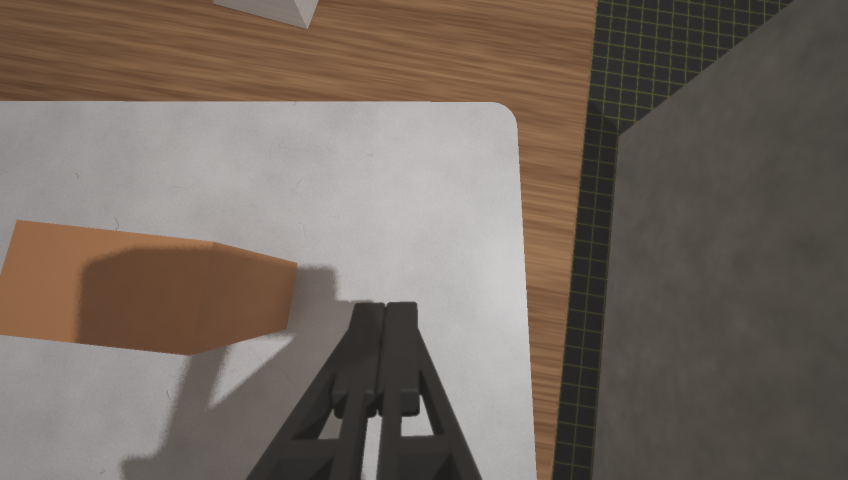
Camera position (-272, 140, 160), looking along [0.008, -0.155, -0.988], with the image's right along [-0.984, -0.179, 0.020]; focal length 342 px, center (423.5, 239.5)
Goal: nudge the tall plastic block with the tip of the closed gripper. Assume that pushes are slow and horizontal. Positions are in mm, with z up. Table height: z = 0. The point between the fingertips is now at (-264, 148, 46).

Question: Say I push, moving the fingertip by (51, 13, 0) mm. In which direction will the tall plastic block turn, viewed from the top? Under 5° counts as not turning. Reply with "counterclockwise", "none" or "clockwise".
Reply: clockwise

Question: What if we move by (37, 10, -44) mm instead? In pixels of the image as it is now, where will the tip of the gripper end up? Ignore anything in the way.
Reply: (308, 315)

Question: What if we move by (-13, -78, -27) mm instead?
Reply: (456, 136)
